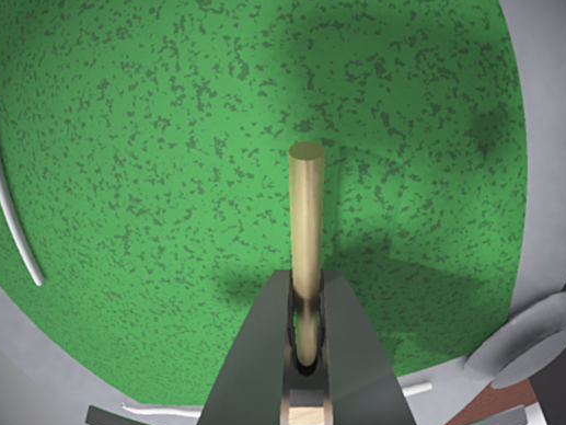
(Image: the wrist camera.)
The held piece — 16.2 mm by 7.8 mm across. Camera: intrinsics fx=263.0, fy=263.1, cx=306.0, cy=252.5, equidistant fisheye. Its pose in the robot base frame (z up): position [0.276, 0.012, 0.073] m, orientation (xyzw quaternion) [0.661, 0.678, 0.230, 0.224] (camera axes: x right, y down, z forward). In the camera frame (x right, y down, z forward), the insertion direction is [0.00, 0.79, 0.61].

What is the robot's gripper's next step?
It's lined up and straight, so push it straight in.

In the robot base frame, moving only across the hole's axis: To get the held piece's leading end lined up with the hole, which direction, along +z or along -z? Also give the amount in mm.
0 mm

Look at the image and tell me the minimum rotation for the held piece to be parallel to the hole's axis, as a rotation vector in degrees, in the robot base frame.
[0, 0, 0]

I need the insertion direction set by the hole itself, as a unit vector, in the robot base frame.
[1.00, 0.02, 0.00]

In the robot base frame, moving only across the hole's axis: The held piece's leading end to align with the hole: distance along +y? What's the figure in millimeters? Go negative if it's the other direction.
0

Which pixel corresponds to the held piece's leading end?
(306, 348)

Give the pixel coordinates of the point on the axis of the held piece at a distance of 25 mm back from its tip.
(306, 308)

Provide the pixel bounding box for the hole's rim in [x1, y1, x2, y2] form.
[294, 338, 318, 374]

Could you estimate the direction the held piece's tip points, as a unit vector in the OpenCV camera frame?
[0.00, 0.79, 0.61]

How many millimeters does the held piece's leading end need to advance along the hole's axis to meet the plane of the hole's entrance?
6 mm

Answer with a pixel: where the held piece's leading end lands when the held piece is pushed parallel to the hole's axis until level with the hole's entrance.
(306, 355)

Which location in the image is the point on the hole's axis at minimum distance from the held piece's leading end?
(306, 348)

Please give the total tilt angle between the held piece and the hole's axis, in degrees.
0
